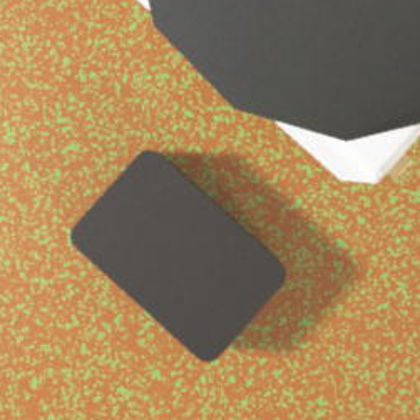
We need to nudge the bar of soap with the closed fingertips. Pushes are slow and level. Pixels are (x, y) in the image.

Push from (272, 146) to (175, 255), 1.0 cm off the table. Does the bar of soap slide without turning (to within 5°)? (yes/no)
yes
